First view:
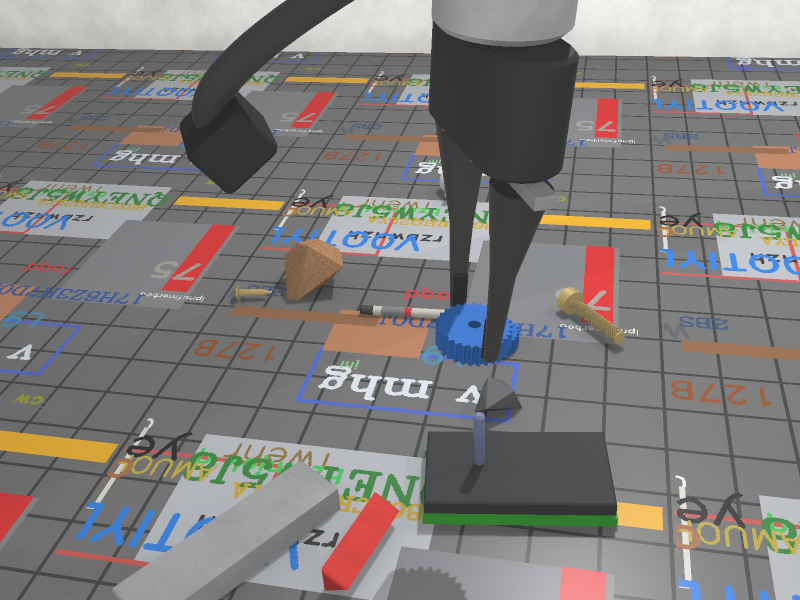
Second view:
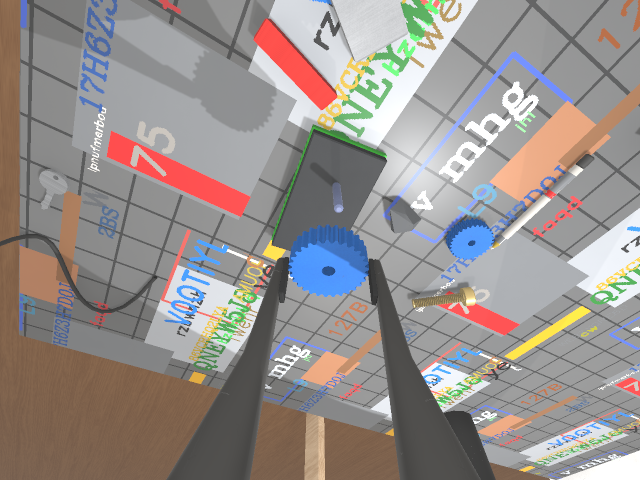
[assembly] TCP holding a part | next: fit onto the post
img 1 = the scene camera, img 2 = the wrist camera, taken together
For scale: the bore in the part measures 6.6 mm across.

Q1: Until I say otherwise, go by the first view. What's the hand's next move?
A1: Swing the part's back end 5° left, pivoting on its leading end. Move the part 0.0029 m right and 0.0103 m away from the camera. Then push it straight on.
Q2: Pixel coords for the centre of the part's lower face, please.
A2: (472, 342)
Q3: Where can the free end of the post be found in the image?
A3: (479, 414)
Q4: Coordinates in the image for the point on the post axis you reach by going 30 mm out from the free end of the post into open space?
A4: (478, 372)
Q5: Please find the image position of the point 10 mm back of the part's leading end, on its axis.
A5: (474, 327)
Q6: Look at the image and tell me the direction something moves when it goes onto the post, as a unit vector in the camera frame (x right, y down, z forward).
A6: [0.06, 0.83, 0.56]
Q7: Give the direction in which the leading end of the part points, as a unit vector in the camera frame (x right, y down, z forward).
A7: [-0.03, 0.82, 0.57]
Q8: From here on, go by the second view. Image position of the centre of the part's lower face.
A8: (328, 254)
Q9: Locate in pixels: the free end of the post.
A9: (338, 209)
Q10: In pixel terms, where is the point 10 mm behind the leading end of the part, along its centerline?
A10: (328, 268)
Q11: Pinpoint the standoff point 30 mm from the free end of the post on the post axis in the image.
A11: (341, 234)
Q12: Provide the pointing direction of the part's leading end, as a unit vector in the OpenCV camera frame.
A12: [0.03, -0.64, 0.77]
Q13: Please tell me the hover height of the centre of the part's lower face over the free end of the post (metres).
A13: 0.0577
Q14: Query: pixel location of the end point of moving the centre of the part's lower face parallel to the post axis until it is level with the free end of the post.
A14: (326, 201)
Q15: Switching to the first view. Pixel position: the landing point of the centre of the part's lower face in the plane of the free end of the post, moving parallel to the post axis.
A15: (473, 426)
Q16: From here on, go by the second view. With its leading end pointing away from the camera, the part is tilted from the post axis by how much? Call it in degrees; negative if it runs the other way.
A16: -4
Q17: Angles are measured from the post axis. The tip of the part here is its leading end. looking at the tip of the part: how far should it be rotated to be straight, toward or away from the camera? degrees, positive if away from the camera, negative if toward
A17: +4°
